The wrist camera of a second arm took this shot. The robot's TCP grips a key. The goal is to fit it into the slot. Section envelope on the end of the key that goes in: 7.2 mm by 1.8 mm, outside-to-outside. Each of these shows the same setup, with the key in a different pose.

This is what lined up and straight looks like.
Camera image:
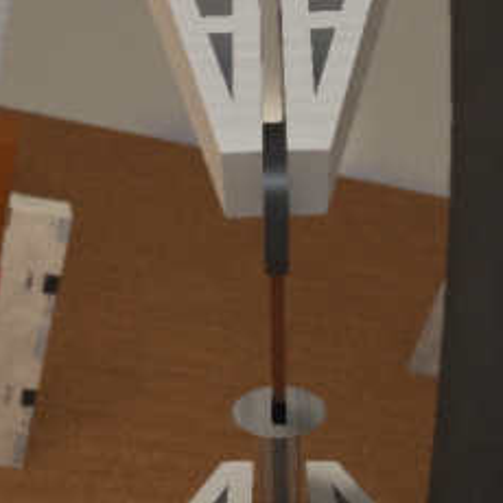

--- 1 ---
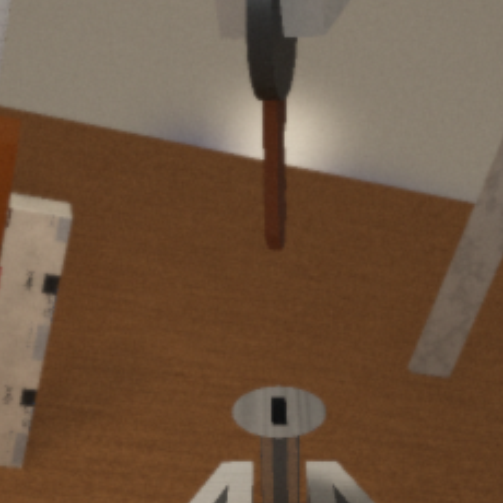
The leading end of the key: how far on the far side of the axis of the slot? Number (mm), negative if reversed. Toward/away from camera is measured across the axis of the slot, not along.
+4.2
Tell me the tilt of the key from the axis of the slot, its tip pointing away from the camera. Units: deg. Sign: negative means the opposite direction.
0
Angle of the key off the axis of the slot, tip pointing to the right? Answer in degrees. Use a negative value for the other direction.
0
